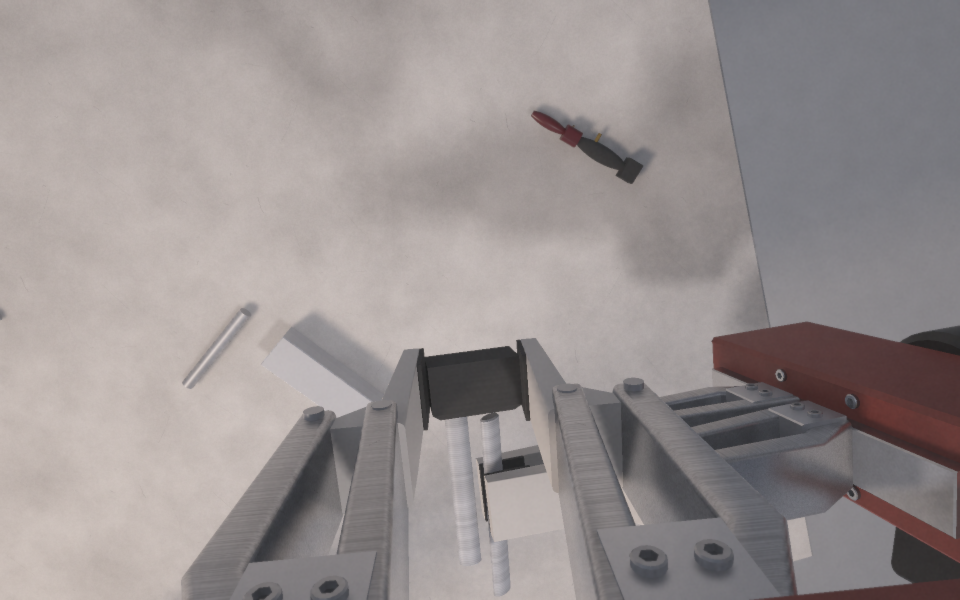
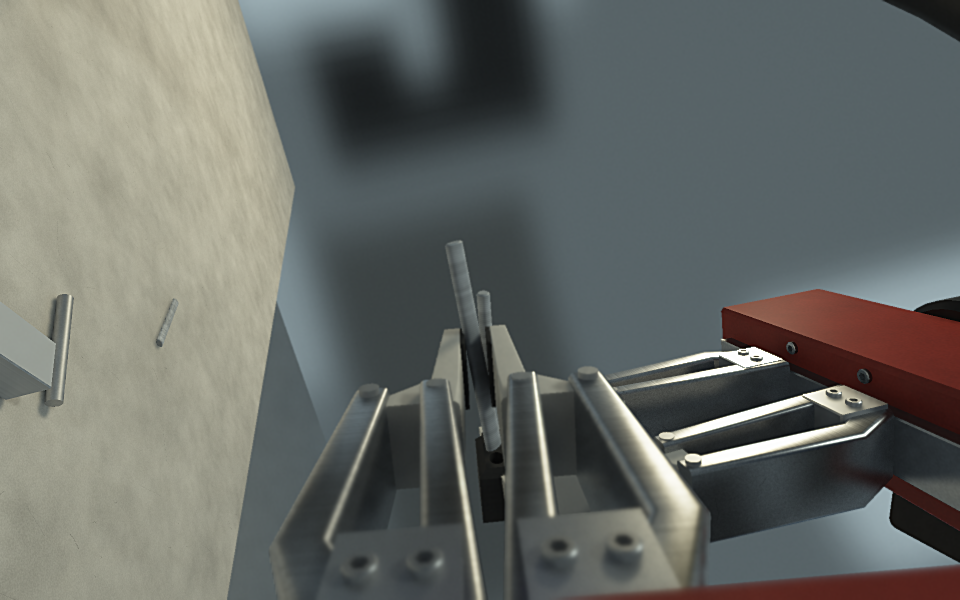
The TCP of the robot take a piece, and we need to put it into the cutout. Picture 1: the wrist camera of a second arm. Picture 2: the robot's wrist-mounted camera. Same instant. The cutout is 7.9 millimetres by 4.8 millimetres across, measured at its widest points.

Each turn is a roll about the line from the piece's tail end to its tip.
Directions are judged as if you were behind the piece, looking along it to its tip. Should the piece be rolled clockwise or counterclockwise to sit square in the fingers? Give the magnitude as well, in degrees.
30 deg counterclockwise
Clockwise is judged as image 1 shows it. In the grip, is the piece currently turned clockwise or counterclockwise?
Counterclockwise
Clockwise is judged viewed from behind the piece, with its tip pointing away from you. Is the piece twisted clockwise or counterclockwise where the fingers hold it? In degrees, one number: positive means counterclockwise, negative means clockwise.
-30
